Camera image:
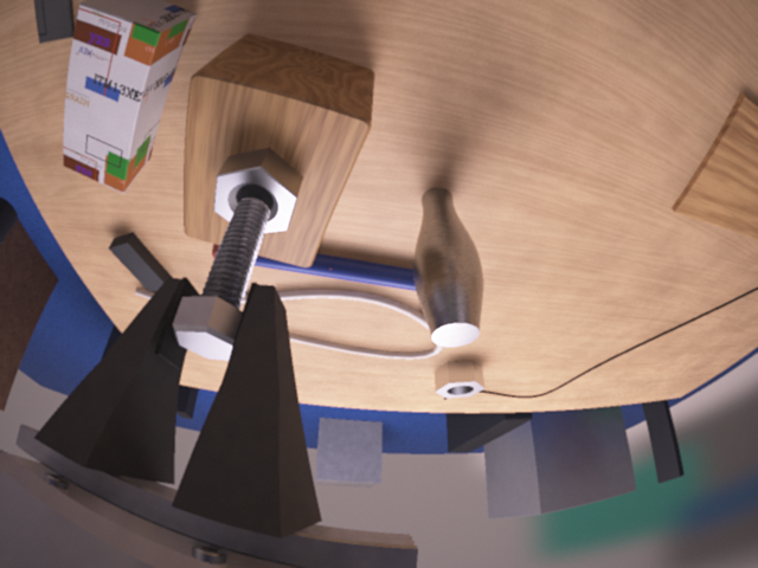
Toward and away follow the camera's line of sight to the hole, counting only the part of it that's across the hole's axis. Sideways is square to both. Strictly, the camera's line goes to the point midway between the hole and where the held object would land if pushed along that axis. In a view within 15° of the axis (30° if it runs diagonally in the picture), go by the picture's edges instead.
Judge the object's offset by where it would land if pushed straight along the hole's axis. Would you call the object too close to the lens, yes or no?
Yes

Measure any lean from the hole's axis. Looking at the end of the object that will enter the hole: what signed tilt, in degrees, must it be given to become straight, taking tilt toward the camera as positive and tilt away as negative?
-3°

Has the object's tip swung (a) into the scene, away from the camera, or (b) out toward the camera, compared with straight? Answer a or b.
b

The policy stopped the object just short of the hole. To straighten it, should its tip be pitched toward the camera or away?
Its tip should be pitched away from the camera.

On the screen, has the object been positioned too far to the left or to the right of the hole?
It has been positioned too far to the right.

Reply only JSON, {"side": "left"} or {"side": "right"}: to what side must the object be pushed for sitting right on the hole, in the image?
{"side": "left"}

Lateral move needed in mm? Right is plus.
-1 mm
